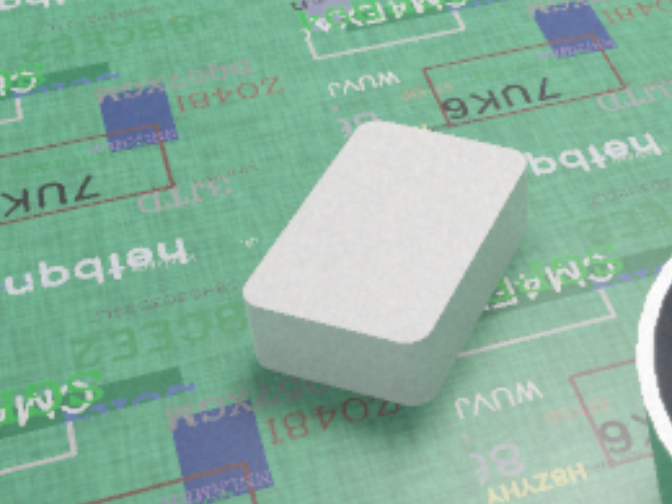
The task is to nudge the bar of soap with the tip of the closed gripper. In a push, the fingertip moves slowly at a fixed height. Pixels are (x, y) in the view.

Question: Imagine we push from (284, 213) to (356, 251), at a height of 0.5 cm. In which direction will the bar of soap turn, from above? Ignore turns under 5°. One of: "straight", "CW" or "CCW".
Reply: straight
